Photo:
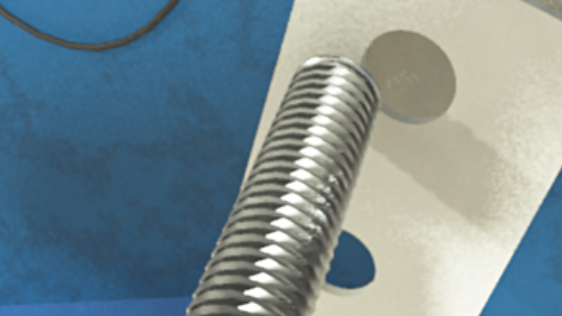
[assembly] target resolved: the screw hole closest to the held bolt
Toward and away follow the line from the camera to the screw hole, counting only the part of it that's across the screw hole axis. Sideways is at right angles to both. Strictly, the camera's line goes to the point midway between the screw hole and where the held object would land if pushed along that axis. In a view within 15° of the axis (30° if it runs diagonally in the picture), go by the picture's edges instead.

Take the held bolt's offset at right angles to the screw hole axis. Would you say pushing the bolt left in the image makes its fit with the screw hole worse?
Yes

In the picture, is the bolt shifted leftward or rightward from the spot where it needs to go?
It's shifted leftward.

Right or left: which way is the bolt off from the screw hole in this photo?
It's off to the left.

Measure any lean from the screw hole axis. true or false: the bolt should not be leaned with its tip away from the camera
false

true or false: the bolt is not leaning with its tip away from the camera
true

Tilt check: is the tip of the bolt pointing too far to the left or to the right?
left

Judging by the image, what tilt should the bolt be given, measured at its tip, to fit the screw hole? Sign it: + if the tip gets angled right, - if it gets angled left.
12°

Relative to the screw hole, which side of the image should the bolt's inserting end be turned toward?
Right

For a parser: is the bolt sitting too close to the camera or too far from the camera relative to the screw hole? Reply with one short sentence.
It is too far from the camera.

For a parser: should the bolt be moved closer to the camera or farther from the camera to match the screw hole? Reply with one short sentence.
It should be moved closer to the camera.
